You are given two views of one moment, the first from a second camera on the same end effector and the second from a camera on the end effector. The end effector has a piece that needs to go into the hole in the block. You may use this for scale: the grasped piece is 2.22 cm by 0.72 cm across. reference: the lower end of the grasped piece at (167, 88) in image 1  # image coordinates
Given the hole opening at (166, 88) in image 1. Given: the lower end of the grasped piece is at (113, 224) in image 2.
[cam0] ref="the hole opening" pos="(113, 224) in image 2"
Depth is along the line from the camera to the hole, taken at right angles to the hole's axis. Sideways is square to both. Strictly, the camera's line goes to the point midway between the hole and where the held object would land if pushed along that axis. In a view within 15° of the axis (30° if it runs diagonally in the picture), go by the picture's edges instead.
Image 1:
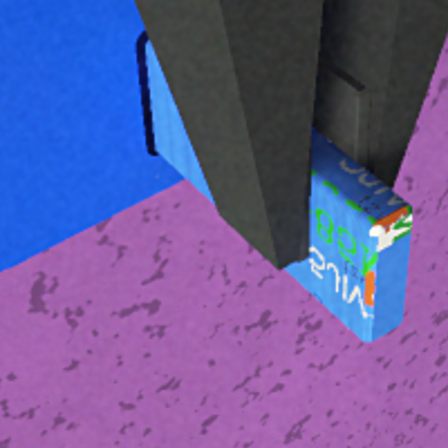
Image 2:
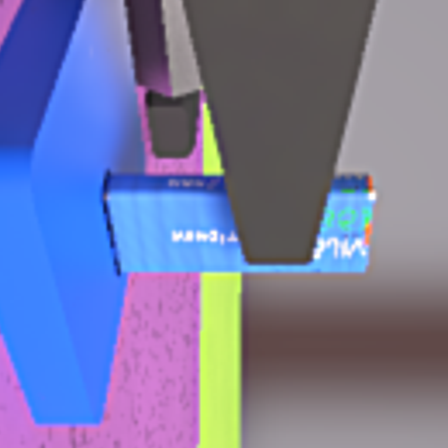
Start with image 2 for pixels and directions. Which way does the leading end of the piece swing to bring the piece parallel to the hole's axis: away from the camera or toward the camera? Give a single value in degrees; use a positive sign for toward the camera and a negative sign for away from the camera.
0
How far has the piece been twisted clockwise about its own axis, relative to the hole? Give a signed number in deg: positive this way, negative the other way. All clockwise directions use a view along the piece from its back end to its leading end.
0
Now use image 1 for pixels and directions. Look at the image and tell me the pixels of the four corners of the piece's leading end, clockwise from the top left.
(146, 40), (178, 26), (186, 133), (157, 147)
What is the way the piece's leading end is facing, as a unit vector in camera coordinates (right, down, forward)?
[-0.62, -0.55, 0.56]
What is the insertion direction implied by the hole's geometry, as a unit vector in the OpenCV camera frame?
[-0.62, -0.55, 0.56]
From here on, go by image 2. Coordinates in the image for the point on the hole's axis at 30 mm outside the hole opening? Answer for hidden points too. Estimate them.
(262, 224)
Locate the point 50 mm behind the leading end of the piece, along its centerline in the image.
(362, 224)
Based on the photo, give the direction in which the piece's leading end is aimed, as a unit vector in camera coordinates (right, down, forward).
[-1.00, 0.00, 0.00]
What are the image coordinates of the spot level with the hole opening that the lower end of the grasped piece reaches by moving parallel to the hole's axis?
(113, 224)
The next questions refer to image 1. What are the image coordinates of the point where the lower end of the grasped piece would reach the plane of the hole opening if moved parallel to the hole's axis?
(166, 88)
